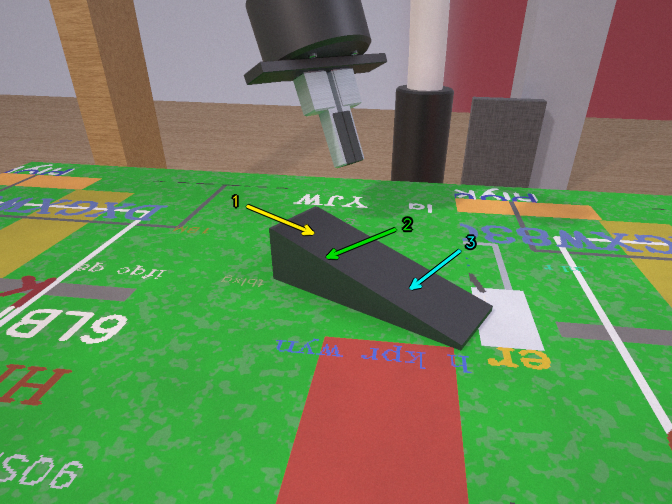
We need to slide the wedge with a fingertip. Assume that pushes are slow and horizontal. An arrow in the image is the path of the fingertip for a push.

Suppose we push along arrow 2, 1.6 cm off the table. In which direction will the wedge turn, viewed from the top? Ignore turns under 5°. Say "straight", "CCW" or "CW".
CCW
